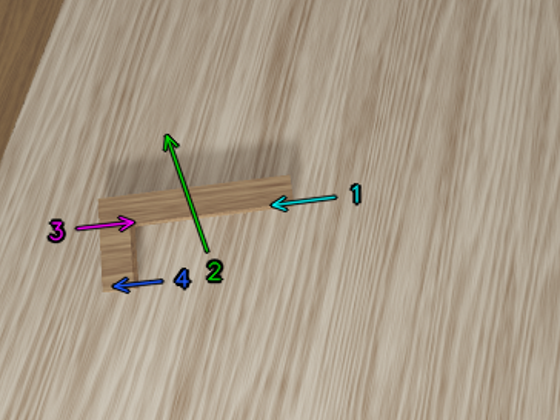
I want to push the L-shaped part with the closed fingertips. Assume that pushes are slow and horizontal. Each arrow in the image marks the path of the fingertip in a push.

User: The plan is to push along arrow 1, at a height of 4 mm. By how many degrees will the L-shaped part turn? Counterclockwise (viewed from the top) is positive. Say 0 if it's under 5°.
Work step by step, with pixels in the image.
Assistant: The push goes from (334, 197) to (272, 205).
In the image, it goes mostly left.
The center of mass is at (178, 215).
The push's line passes through the center of mass.
Pushing left, through the center of mass, slides it with almost no turn.
Answer: 0
